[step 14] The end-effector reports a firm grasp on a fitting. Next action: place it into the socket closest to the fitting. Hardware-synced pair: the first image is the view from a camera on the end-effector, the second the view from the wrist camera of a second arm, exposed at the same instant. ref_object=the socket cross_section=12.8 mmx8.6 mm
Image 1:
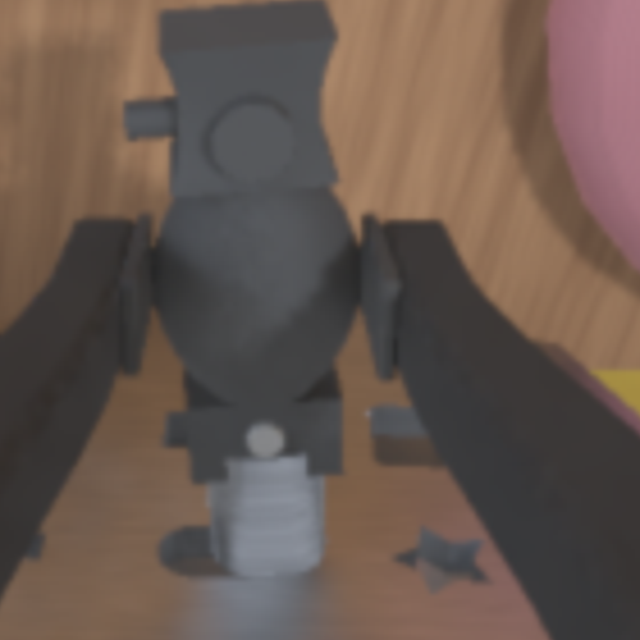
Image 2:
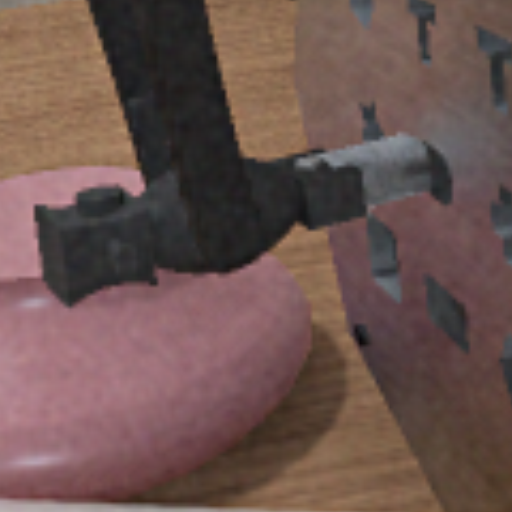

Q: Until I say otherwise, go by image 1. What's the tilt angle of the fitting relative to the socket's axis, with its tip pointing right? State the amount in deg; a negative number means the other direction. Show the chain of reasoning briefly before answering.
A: Tip at (269, 550)
50 mm back along its center line: (248, 124)
If it were straight, that would be at (277, 122)
The difference has a component of 29.0 px left
At about 11.28 px/mm, that's 29.0 / 11.28 = 2.6 mm
Its tail end leans asin(2.6 / 50) = 3° that way, so its tip points right
=> 3

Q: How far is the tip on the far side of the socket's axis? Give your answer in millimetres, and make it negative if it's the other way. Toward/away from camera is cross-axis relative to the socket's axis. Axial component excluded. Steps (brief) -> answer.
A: Image 1: tip at (269, 550), socket at (214, 551)
Image 2: tip at (415, 162), socket at (434, 173)
Let g be the gap along the axis, d the offset away from image 1's camera, and s the offset to the right in image 1
s ≈ 6.0 mm
In image 1 it looks 0.1 mm out along the axis: 0.75 g + 0.66 d - 0.02 s = 0.1
In image 2 it looks -2.4 mm across the axis (down is positive): 0.93 d - 0.37 s = -2.4
Solving: g = 0.5 mm, d = -0.2 mm
=> -0.2
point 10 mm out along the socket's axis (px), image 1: (213, 480)
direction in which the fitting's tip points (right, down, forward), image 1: [0.09, 0.85, 0.52]
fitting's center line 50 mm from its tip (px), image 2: (112, 239)
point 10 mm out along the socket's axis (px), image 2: (375, 187)
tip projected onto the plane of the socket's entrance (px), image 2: (418, 161)
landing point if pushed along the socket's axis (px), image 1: (269, 553)
